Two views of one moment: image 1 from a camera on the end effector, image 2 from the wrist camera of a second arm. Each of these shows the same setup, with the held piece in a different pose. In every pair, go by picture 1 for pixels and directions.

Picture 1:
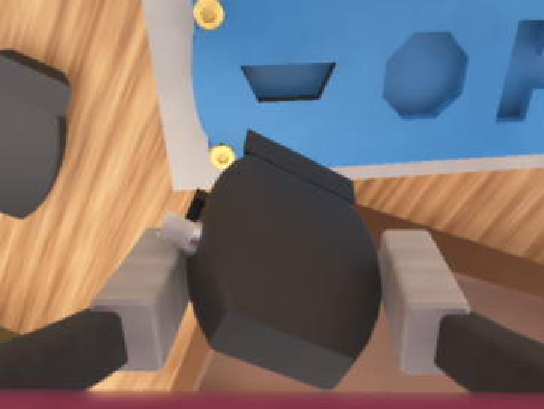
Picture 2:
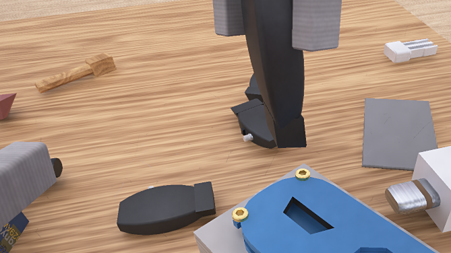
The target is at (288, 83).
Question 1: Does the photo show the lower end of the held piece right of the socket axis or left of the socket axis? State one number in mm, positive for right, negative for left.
-5.7
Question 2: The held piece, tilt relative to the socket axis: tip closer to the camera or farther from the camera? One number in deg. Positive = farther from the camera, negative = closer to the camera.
4

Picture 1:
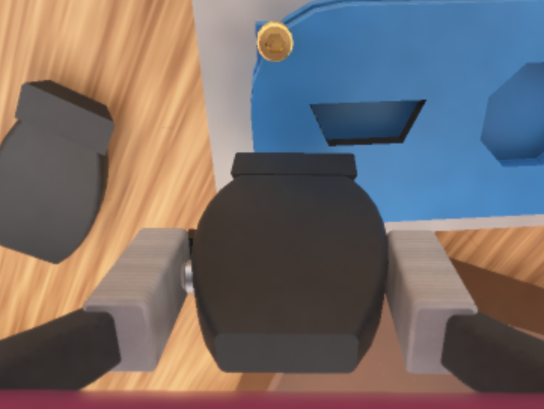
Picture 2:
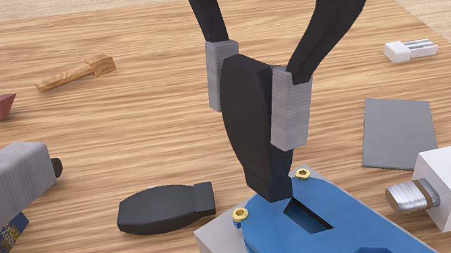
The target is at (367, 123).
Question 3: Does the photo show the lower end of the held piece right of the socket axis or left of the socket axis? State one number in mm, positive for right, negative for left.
-16.6
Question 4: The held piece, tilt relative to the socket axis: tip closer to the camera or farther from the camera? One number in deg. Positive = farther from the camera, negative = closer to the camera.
2

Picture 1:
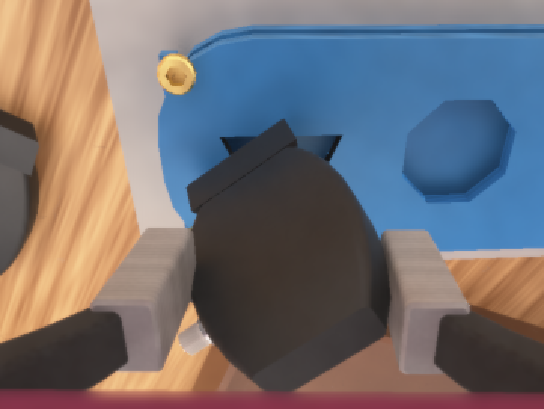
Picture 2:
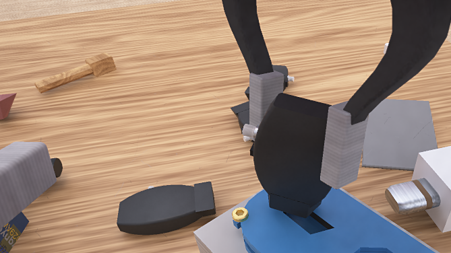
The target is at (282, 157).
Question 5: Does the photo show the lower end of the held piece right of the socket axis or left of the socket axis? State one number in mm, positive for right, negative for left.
-7.1
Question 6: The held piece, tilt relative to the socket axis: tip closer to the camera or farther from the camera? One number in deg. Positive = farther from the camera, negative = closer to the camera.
-2

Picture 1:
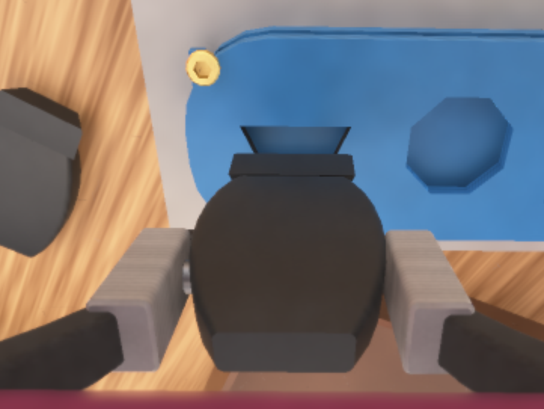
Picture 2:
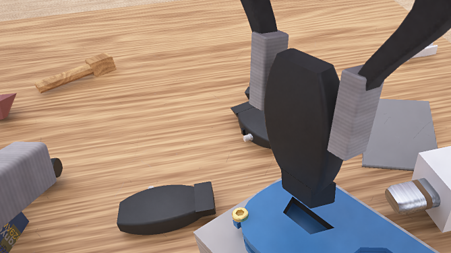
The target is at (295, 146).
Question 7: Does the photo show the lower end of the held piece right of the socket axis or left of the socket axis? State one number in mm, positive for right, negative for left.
-0.2
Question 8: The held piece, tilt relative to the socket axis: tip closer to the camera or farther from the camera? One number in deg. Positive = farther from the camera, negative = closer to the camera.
0

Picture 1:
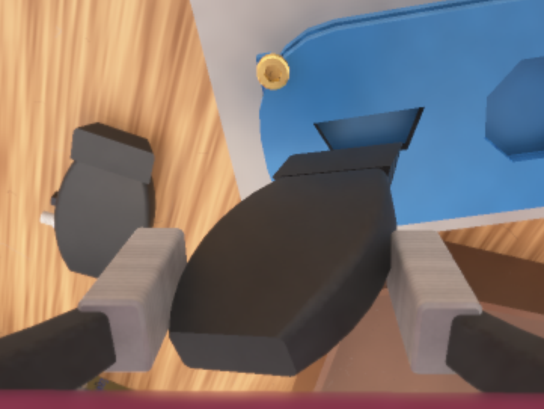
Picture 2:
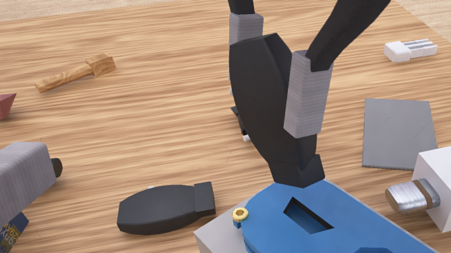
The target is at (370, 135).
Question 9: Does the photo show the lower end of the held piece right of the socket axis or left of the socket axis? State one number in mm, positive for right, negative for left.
-5.3

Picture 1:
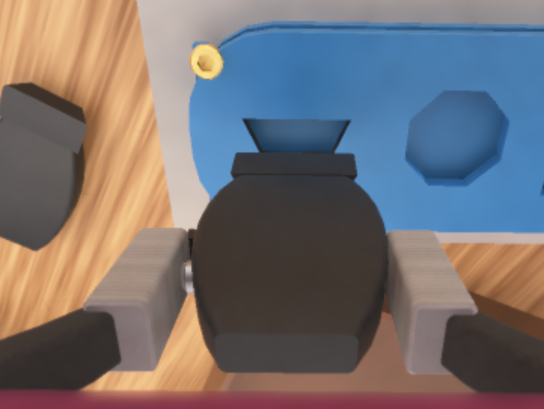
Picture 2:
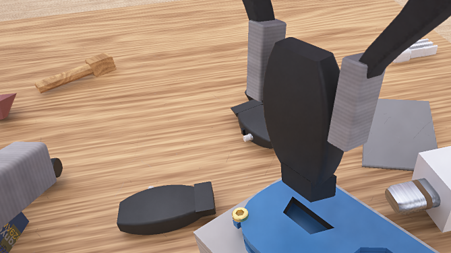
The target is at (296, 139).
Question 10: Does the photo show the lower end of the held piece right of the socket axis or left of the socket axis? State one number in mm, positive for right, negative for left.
0.0
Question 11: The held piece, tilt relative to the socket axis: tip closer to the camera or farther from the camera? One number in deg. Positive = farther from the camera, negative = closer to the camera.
0
